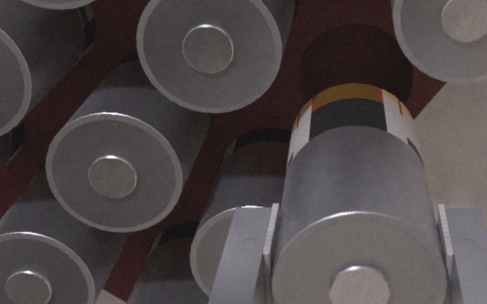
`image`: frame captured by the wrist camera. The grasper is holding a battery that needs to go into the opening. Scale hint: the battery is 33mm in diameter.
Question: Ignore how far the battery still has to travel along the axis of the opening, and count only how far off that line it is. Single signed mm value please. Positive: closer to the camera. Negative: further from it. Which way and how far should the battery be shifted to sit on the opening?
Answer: 6.4

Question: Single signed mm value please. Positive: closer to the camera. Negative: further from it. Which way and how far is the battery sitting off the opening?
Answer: -6.4
